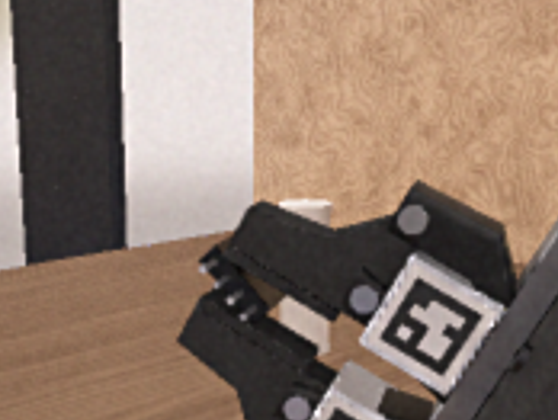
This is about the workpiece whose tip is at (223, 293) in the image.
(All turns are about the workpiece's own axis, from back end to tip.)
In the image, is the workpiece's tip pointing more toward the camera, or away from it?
Toward

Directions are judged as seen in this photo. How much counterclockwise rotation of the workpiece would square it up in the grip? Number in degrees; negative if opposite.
19
